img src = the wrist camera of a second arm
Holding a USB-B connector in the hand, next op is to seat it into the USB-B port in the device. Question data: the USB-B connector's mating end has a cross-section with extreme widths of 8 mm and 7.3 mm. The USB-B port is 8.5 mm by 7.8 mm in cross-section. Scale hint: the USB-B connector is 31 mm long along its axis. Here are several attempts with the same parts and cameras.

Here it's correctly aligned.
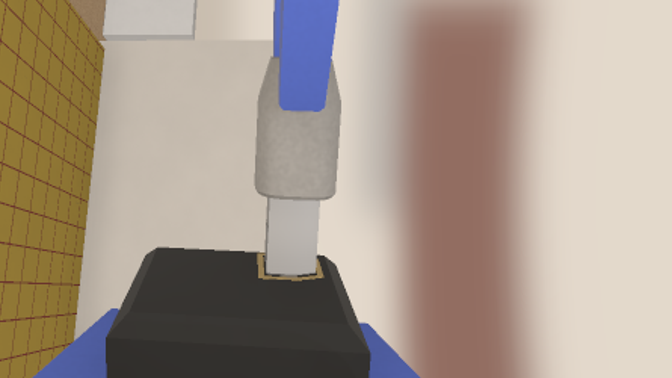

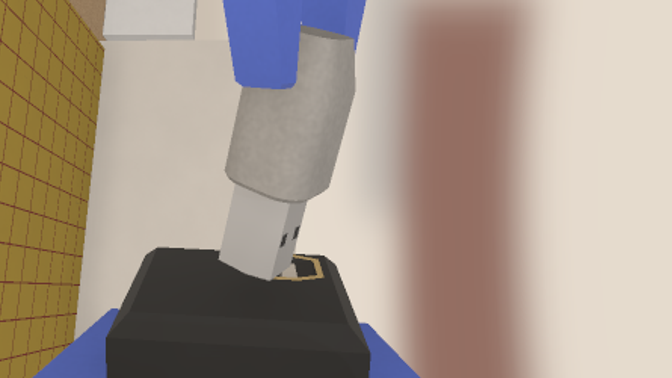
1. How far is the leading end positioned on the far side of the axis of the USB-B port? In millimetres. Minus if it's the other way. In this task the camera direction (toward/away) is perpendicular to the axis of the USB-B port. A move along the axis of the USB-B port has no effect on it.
-11
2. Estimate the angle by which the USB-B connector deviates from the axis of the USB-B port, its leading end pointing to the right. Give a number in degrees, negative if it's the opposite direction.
-10
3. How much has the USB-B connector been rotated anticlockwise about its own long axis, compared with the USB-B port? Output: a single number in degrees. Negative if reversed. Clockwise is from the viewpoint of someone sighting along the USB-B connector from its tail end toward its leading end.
-30
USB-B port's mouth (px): x=289, y=266
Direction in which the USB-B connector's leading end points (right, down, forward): [-0.19, 0.93, 0.31]
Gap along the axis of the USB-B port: 4 mm

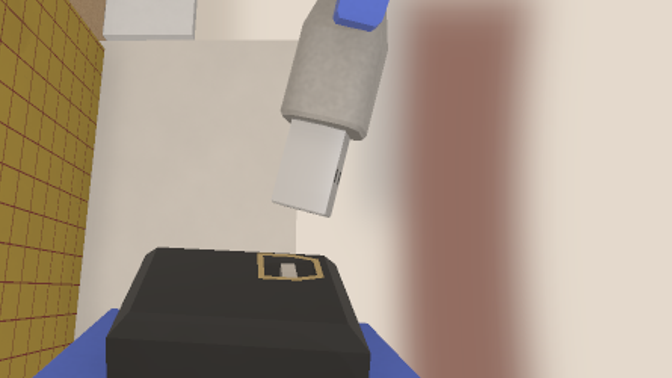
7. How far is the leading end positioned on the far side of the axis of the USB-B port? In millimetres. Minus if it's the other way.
-6
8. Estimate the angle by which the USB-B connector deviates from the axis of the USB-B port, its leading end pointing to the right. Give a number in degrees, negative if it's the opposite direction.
-11
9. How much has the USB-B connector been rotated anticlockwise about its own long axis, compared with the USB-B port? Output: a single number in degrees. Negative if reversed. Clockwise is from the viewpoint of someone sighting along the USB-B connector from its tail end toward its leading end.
-18
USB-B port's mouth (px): x=289, y=266
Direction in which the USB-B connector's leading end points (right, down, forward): [-0.26, 0.96, -0.07]
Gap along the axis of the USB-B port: 11 mm

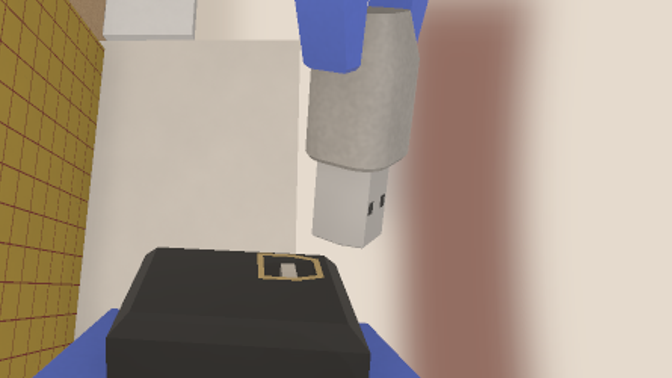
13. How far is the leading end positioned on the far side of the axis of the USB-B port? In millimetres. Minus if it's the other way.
-3
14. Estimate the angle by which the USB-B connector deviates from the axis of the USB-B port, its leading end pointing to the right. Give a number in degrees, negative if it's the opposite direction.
-1
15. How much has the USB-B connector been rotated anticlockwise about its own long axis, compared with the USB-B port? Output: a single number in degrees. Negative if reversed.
-37
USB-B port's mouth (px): x=289, y=266
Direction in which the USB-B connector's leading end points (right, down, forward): [-0.01, 0.95, 0.32]
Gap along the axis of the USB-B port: 7 mm
